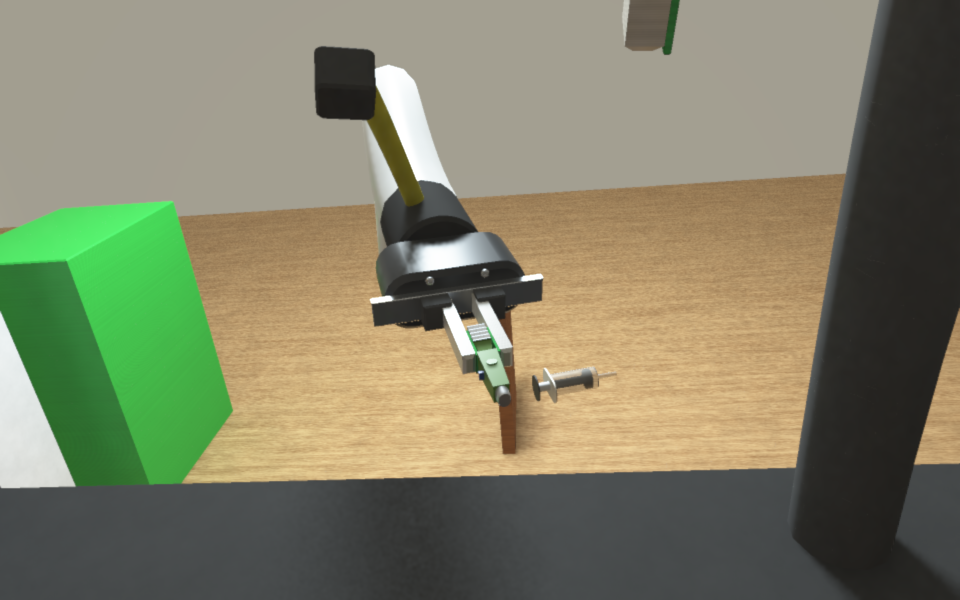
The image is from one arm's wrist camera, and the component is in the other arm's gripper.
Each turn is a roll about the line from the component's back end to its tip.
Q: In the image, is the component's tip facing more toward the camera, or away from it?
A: toward

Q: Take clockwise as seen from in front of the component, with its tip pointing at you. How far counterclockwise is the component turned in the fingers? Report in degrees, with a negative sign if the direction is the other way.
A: +2

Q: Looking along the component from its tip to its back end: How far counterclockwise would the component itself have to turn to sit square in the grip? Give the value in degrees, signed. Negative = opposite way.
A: -2
